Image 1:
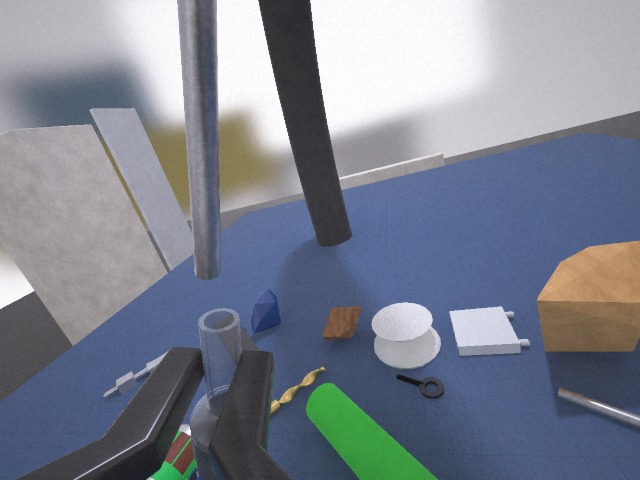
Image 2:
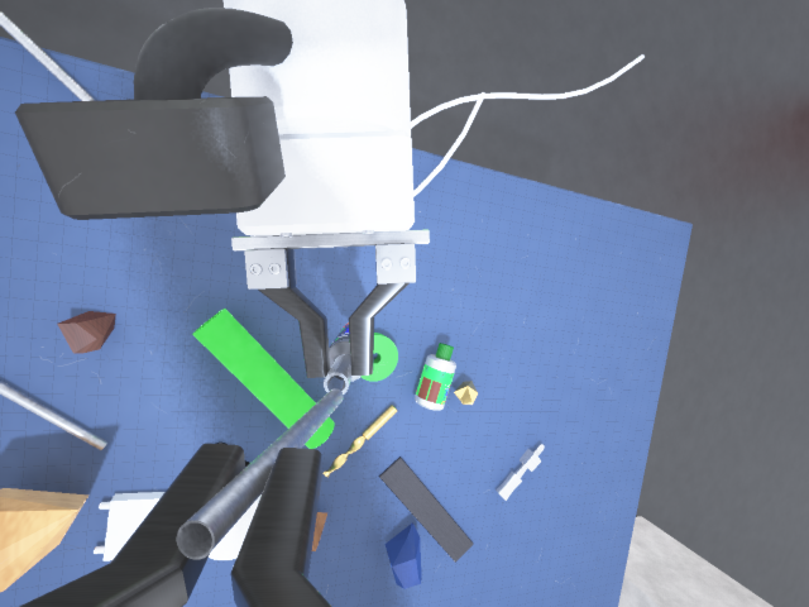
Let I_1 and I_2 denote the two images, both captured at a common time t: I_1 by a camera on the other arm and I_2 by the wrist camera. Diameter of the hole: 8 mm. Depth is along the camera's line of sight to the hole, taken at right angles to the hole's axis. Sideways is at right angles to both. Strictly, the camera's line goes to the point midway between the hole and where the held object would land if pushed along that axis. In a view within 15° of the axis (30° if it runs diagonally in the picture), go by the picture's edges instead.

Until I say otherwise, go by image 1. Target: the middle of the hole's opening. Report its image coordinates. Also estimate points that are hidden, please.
(219, 319)

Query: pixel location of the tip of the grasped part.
(208, 272)

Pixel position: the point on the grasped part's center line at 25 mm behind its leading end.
(204, 179)

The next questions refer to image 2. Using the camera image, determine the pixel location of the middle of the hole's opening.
(336, 384)

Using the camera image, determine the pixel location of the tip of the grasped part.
(335, 396)

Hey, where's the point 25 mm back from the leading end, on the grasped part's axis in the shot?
(316, 415)

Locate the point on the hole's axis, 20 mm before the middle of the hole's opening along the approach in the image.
(328, 401)

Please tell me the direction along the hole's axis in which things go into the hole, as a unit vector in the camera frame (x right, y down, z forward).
[-0.03, -0.12, 0.99]

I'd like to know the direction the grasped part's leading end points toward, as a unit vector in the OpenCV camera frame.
[0.07, -0.01, 1.00]

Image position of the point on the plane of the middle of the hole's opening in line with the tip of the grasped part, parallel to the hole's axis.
(340, 384)

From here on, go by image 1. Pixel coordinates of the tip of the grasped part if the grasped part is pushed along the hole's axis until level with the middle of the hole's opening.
(212, 319)

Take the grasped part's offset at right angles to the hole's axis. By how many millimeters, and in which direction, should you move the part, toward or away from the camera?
0.7 mm toward the camera

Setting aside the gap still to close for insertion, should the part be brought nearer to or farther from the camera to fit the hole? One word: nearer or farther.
nearer

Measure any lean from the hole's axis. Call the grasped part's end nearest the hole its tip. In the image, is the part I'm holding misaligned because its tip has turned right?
No

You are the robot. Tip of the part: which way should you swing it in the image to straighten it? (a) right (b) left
a

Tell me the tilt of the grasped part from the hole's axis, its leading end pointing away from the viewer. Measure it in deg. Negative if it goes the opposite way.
+8

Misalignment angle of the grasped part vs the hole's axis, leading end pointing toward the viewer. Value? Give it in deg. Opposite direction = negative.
-8
